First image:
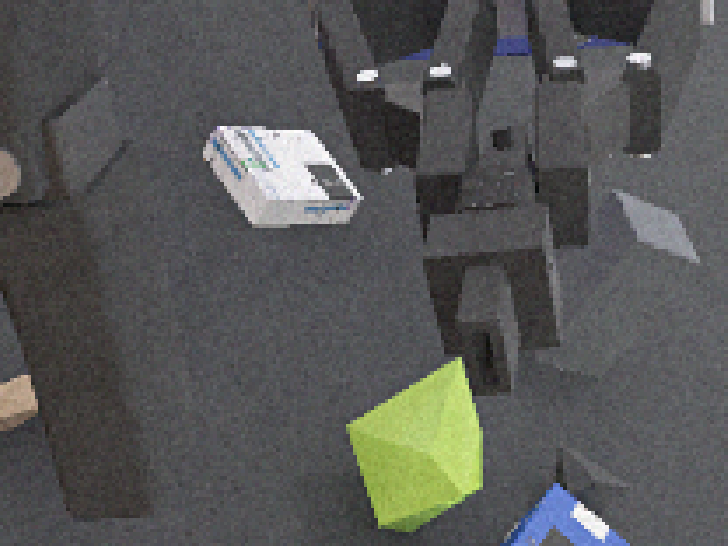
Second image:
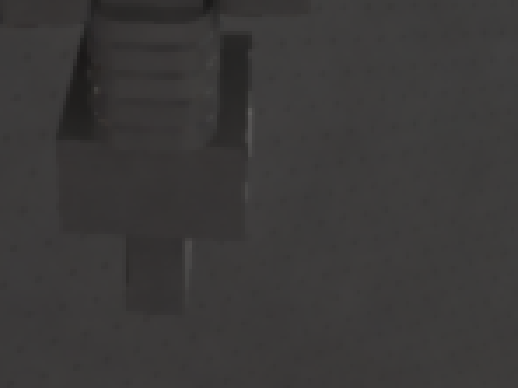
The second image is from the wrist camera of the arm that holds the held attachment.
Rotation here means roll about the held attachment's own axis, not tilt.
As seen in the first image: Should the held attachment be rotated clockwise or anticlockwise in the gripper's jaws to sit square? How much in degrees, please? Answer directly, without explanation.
5° clockwise

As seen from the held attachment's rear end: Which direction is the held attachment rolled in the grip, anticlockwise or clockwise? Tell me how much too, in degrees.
5° clockwise
